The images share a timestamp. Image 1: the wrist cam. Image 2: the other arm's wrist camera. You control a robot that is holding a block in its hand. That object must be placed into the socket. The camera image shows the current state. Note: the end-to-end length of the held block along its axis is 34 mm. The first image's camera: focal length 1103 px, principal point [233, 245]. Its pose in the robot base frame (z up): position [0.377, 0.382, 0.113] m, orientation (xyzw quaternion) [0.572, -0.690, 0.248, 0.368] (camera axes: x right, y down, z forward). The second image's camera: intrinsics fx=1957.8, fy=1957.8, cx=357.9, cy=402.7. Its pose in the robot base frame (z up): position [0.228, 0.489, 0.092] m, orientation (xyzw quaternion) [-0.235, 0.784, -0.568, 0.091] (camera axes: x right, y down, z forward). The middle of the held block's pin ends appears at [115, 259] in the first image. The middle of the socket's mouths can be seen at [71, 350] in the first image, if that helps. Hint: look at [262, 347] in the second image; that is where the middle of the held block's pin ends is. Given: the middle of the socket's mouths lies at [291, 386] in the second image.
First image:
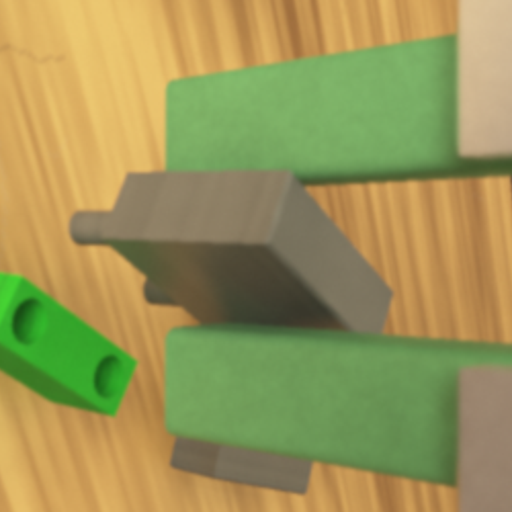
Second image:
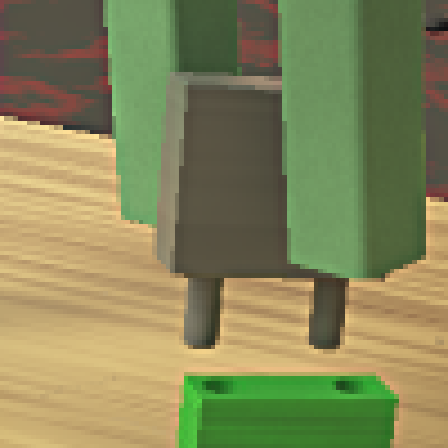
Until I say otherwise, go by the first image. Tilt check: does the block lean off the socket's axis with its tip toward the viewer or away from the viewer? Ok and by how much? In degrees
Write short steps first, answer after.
If it were straight, the block would be seen about 47° from end-on
It's seen about 48° from end-on
Its rear end leans 48 - 47 = 1° away from the viewer, so its tip points toward the viewer
=> toward, 1°
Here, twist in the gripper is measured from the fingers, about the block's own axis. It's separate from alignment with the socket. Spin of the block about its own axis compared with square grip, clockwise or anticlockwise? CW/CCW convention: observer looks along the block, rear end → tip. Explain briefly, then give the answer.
Across its tip, its midline runs from [109, 273] to [121, 244]
Square in the fingers, that would run from [115, 275] to [115, 242]
So it's rolled about 29° clockwise
=> clockwise
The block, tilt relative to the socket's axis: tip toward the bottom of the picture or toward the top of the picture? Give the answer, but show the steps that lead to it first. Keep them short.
Tip at [115, 259]
30 mm back along its center line: [309, 268]
If it were straight, that would be at [304, 281]
The difference has a component of 14.0 px toward the top of the picture
At about 8.63 px/mm, that's 14.0 / 8.63 = 1.6 mm
Its rear end leans asin(1.6 / 30) = 3° that way, so its tip points toward the bottom of the picture
=> down
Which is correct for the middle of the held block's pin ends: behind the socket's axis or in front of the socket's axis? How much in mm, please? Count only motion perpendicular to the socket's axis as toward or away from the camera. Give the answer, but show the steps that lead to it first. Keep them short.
The first image: tip at [115, 259], socket at [71, 350]
The second image: tip at [262, 347], socket at [291, 386]
Let g be the gap along the axis, d the offset away from the first image's camera, and s the offset downward in the first image
s ≈ -12.5 mm
In the first image it looks 3.3 mm out along the axis: 0.71 g + 0.7 d + 0.04 s = 3.3
In the second image it looks -4.3 mm across the axis (right is positive): 0.76 d + 0.65 s = -4.3
Solving: g = 0.4 mm, d = 5.0 mm
=> behind, 5.0 mm
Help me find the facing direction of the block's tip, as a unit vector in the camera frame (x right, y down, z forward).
[-0.81, -0.03, 0.58]
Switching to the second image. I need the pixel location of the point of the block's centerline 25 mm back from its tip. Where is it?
[281, 153]
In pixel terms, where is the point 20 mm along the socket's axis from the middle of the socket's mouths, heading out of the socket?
[310, 228]
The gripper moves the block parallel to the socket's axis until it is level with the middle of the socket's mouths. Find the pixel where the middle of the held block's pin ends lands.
[262, 349]
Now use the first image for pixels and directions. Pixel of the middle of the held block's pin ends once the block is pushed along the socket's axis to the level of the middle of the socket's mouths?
[114, 259]
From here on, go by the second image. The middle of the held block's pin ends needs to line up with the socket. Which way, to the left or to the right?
right
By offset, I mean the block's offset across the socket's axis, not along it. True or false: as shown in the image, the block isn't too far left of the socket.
False
